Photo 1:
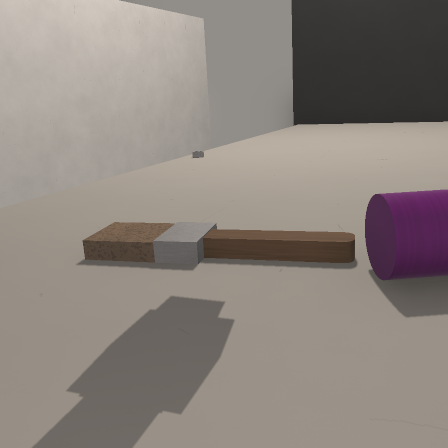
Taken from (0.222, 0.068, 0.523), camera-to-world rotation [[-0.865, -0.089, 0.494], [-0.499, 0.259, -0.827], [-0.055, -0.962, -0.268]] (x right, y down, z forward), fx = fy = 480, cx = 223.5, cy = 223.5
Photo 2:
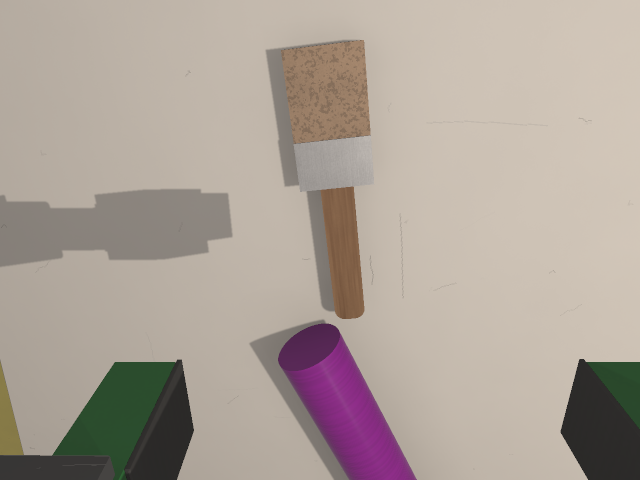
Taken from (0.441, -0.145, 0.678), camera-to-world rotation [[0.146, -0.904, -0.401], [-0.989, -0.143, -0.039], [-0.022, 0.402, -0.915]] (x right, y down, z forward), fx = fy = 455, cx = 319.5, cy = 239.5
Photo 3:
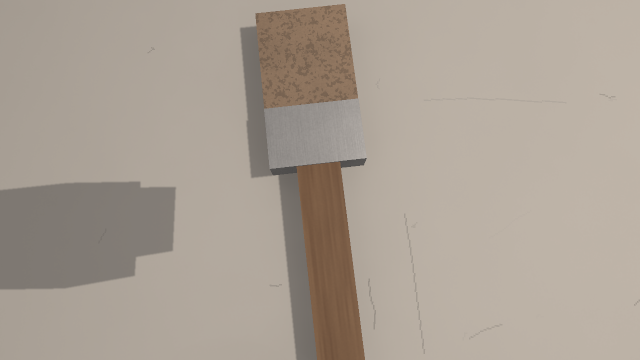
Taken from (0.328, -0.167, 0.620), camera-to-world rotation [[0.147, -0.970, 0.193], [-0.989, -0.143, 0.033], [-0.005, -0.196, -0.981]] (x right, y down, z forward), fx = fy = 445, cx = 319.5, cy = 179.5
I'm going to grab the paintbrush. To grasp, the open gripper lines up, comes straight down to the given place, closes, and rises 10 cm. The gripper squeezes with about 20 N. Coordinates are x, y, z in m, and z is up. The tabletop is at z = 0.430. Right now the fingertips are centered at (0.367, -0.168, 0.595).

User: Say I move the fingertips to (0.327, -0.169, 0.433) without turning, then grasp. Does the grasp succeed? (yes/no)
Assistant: yes

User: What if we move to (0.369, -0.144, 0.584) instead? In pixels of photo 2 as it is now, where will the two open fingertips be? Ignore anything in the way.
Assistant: (108, 347) and (461, 347)

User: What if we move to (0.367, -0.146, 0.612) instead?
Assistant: (56, 443) and (504, 445)

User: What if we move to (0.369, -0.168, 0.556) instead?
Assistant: (224, 302) and (511, 301)

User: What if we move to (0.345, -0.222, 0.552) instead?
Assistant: (376, 375) and (637, 376)

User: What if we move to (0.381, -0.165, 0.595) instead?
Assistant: (178, 345) and (580, 344)

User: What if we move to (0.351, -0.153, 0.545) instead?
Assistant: (184, 323) and (440, 323)

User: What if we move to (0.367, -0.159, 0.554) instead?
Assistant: (195, 301) and (478, 300)
